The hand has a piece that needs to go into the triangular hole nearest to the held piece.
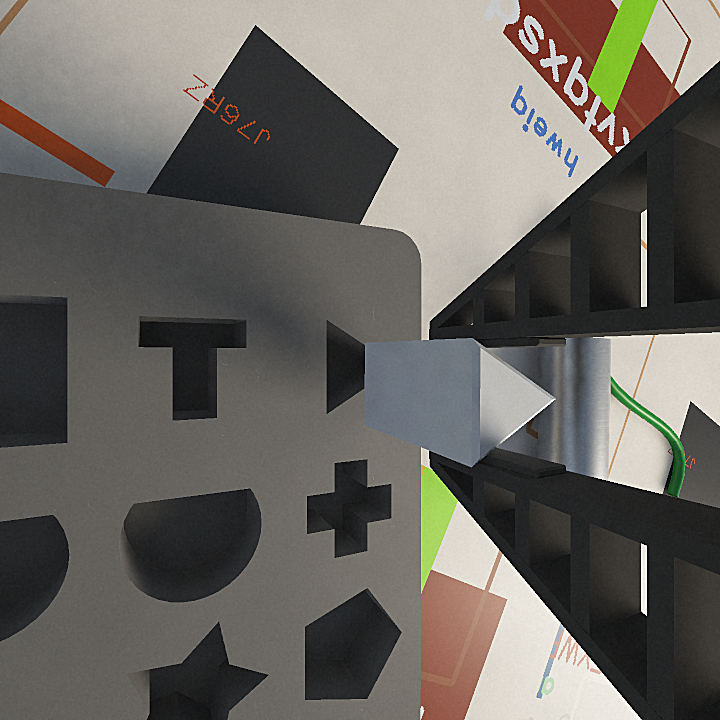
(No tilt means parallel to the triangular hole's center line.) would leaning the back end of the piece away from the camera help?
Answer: yes
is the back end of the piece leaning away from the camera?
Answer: no
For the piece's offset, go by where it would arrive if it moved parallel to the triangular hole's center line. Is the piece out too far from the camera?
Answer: Yes
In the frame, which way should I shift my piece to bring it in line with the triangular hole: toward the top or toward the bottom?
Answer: top
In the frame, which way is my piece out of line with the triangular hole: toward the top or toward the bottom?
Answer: bottom
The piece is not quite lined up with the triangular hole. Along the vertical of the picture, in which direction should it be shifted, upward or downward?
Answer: Upward
